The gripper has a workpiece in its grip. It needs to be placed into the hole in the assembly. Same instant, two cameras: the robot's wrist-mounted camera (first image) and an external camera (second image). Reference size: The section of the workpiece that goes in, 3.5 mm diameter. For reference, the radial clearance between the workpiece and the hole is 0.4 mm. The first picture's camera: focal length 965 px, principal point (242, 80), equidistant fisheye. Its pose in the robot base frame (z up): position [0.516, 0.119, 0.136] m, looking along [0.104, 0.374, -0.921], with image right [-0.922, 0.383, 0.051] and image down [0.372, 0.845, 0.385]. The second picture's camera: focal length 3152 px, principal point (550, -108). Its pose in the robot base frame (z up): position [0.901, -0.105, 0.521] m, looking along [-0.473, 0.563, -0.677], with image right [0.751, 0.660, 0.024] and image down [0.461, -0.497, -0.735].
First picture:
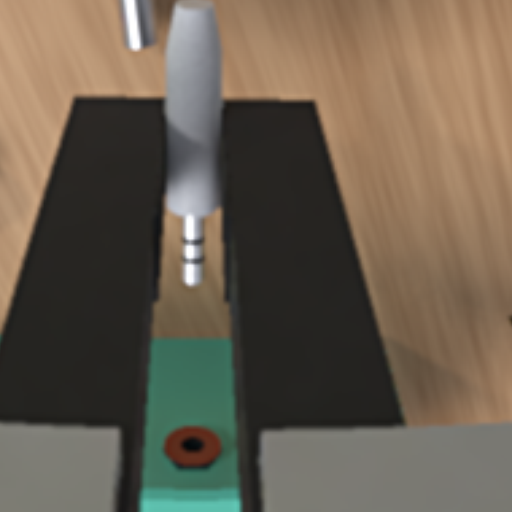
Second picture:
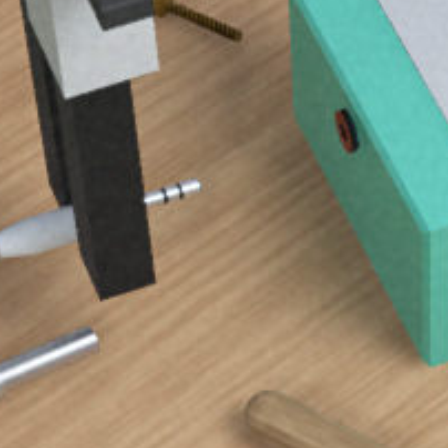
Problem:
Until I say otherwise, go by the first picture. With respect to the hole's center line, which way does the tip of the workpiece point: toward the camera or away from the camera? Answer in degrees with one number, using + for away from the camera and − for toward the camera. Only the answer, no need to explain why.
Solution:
1
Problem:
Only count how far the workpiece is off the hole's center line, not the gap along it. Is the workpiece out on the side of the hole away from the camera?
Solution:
Yes
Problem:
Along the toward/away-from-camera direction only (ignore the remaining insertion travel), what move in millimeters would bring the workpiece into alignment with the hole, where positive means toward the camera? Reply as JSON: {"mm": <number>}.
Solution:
{"mm": 2.7}
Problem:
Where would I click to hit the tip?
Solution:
(193, 280)
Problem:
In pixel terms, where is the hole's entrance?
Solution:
(192, 445)
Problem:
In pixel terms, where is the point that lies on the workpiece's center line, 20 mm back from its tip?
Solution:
(193, 168)
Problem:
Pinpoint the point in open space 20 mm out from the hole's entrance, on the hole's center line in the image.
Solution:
(193, 357)
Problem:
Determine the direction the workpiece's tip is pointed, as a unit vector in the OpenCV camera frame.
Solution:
[-0.03, 0.92, 0.40]
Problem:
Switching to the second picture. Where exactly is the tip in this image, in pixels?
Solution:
(199, 184)
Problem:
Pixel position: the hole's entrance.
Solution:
(343, 132)
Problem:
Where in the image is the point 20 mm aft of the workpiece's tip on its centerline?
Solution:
(111, 211)
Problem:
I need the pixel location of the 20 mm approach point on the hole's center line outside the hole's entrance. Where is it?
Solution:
(257, 158)
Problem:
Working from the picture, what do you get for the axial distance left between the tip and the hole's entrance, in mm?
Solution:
33.5 mm
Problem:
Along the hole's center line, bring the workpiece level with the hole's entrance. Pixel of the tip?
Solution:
(344, 140)
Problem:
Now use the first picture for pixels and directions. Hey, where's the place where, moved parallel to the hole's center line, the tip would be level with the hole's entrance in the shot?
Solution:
(191, 434)
